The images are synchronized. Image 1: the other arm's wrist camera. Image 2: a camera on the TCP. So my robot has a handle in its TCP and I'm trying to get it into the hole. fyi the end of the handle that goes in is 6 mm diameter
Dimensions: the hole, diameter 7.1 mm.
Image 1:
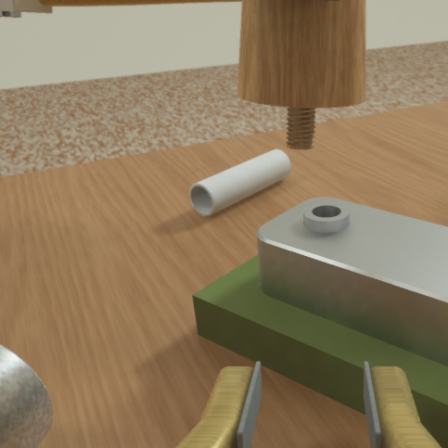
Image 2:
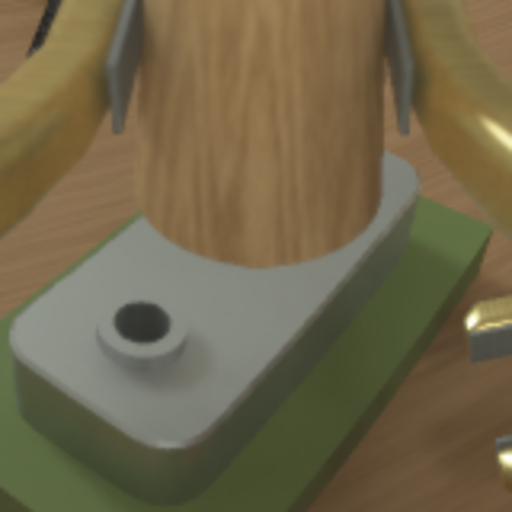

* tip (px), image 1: (300, 146)
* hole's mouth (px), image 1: (326, 211)
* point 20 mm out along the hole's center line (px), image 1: (325, 130)
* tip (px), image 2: (255, 252)
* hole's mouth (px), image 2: (142, 322)
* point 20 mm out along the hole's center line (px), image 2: (148, 213)
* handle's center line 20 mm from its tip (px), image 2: (261, 107)
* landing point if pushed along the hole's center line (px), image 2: (239, 360)
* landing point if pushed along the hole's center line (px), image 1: (303, 233)
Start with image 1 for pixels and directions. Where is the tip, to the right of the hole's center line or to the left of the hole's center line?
left
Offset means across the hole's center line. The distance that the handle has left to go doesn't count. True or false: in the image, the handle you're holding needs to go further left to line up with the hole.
False
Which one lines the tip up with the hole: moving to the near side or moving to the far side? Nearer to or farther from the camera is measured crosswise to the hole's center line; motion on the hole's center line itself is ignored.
far side
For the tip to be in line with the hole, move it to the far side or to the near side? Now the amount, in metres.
0.0118 m to the far side
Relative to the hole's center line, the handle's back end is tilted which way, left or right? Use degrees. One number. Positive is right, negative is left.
3
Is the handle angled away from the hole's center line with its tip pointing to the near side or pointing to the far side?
near side
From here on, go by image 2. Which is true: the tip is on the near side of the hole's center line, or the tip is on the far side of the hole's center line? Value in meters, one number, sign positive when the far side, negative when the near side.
-0.0046
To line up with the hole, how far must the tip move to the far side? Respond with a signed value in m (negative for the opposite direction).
0.0046
